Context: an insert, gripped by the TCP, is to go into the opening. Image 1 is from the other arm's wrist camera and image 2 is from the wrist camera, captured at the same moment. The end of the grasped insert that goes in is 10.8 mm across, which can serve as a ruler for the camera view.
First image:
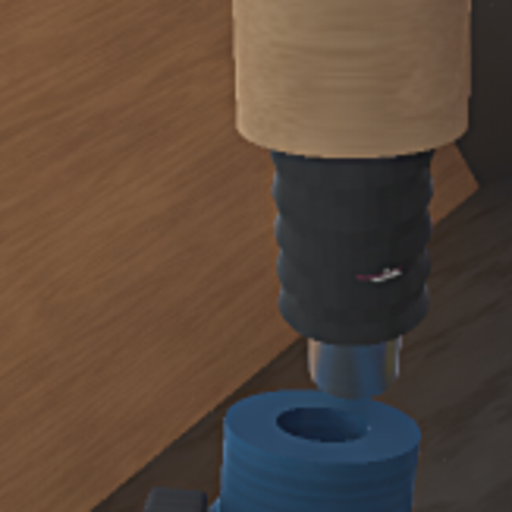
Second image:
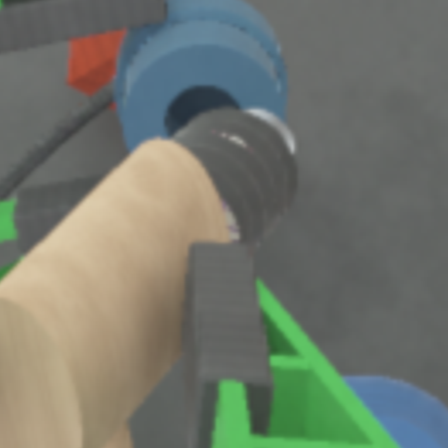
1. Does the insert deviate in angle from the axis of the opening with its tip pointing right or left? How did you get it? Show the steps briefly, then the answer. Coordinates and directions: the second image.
Tip at [257, 145]
50 mm back along its center line: [121, 291]
If it were straight, that would be at [288, 316]
The difference has a component of 162.5 px left
At about 9.22 px/mm, that's 162.5 / 9.22 = 17.6 mm
Its rear end leans asin(17.6 / 50) = 21° that way, so its tip points right
Answer: right
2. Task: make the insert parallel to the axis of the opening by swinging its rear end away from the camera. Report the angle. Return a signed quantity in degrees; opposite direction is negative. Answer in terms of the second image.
5
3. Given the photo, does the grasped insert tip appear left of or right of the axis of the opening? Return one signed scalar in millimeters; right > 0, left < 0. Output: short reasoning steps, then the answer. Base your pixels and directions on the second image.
Tip at [257, 145], opening at [203, 121]
Gap along the axis ≈ 4.4 mm
Pushed straight in, it lands at [255, 133]
Its miss has a component of 50.0 px right
Scale that way ≈ 7.07 px/mm
Offset = 50.0 / 7.07 = 7.1 mm
Answer: 7.1
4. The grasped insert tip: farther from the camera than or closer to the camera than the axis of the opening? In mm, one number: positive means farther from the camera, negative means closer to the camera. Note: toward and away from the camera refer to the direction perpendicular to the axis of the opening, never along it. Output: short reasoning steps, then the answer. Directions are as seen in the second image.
The second image: tip at [257, 145], opening at [203, 121]
The first image: tip at [354, 372], opening at [323, 424]
Let g be the gap along the axis, d the offset away from the second image's camera, and s the offset to the right in the second image
s ≈ 7.1 mm
In the second image it looks 3.9 mm out along the axis: 0.36 g + 0.93 d - 0.05 s = 3.9
In the first image it looks 6.6 mm out along the axis: 0.93 g - 0.02 d + 0.36 s = 6.6
Solving: g = 4.4 mm, d = 2.9 mm
Answer: 2.9
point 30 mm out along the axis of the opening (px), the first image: [346, 168]
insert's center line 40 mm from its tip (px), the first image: [351, 65]
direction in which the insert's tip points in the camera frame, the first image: [0.04, 0.76, 0.65]
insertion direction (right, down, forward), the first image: [-0.08, 0.93, 0.35]
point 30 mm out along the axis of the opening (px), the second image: [211, 208]
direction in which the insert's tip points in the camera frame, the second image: [0.41, -0.32, 0.85]
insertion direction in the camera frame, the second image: [0.05, -0.37, 0.93]
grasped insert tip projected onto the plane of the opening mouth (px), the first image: [351, 406]
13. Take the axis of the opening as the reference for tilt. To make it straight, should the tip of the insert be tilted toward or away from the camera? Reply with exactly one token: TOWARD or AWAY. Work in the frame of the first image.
TOWARD
